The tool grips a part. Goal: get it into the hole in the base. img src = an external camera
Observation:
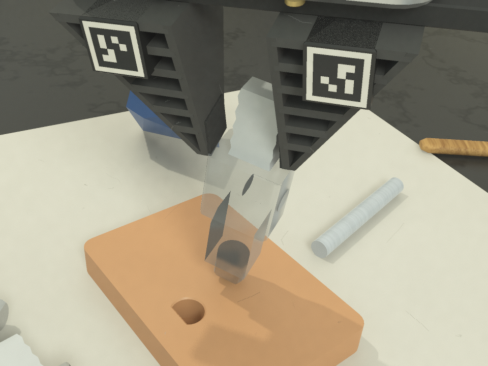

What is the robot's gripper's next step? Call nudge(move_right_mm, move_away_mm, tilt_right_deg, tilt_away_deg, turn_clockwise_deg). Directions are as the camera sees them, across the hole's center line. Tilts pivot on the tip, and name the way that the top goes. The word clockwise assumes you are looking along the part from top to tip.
nudge(-15.5, -17.7, -5, 8, 27)

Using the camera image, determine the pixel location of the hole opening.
(187, 310)

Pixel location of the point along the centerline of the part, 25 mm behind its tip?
(237, 232)

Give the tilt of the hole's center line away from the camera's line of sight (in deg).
42.7

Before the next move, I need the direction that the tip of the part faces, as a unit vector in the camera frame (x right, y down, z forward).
[-0.15, 0.72, 0.68]

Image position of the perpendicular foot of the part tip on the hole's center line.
(187, 306)

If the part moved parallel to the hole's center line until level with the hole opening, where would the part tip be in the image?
(228, 278)
